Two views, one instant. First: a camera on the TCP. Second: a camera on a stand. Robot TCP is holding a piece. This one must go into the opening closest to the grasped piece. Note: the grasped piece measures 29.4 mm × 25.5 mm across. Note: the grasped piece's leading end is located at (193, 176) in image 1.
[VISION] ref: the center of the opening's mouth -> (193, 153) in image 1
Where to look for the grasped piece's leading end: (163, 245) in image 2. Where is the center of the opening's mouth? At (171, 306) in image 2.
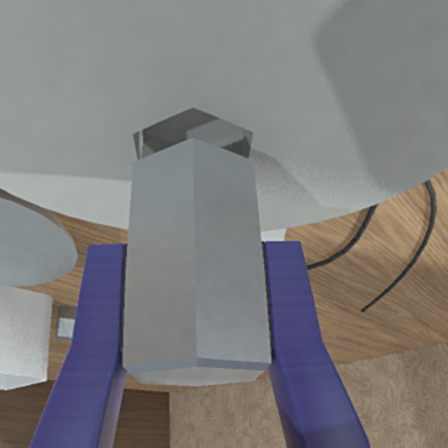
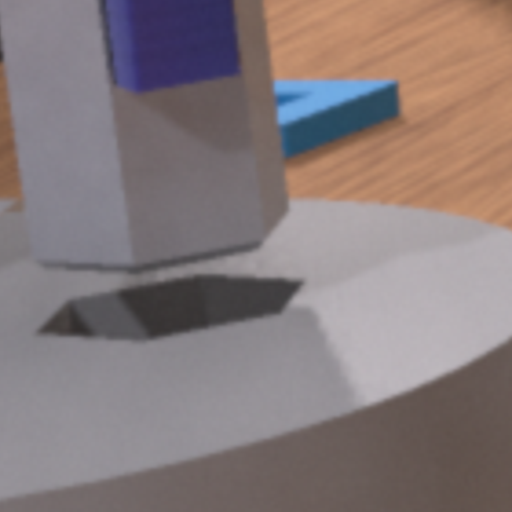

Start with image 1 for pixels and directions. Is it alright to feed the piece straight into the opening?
Yes. It's lined up and straight, so push it straight in.
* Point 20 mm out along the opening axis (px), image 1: (194, 226)
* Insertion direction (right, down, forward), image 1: [-0.03, -0.94, 0.34]
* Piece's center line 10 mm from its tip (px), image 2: (151, 154)
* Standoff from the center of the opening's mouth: 7 mm
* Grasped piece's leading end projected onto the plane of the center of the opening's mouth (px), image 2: (171, 306)
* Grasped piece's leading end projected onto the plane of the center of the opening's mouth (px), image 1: (193, 153)
